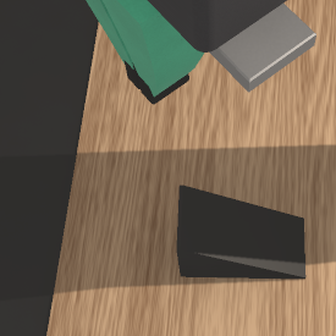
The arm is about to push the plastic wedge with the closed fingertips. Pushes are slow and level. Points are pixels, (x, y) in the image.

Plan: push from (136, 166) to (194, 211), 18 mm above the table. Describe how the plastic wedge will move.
It slides along with almost no turn.

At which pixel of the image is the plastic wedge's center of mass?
(225, 238)
